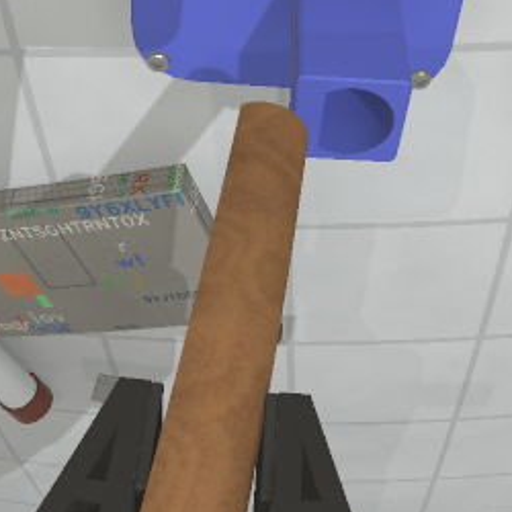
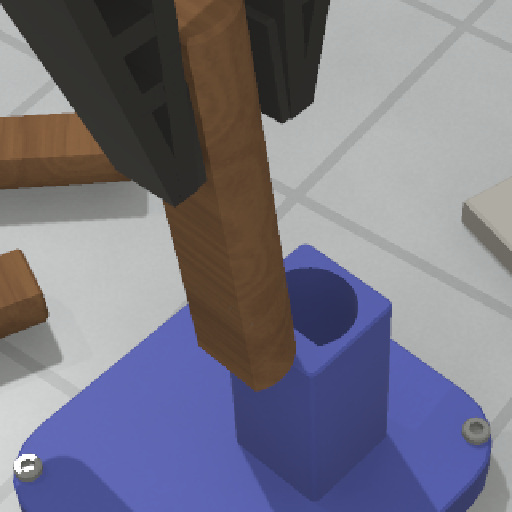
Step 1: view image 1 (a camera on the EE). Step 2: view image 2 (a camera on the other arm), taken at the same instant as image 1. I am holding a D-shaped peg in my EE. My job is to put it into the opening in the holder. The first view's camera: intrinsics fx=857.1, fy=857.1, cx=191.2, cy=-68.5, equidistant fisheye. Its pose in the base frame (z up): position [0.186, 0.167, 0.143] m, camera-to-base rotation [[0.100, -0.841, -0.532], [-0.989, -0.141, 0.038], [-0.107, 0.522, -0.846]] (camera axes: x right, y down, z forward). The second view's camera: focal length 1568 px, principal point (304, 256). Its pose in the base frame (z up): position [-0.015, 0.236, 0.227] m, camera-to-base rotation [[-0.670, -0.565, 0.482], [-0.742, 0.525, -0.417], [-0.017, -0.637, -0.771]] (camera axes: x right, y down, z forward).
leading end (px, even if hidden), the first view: (264, 131)
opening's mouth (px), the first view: (348, 122)
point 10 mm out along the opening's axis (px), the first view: (350, 167)
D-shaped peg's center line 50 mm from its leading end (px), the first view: (205, 413)
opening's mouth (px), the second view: (308, 306)
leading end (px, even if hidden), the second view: (247, 352)
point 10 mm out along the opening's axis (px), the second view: (307, 263)
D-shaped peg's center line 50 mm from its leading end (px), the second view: (201, 125)
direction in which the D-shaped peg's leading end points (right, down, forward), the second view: [0.08, 0.58, 0.81]
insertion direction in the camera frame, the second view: [0.02, 0.64, 0.77]
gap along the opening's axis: 2.6 mm
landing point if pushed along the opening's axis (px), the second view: (248, 363)
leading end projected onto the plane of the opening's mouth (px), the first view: (265, 119)

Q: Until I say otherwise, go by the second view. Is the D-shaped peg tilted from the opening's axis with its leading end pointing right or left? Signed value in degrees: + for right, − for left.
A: 4

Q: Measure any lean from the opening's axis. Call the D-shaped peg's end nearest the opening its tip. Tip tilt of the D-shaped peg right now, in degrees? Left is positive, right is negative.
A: -4°

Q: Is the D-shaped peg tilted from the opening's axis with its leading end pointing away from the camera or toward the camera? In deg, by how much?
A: away, 4°

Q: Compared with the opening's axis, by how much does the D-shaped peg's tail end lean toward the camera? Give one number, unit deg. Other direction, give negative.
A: 4

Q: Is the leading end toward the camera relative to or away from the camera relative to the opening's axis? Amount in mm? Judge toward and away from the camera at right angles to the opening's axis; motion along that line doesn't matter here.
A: toward, 9.8 mm

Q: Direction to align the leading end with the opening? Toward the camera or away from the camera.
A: away
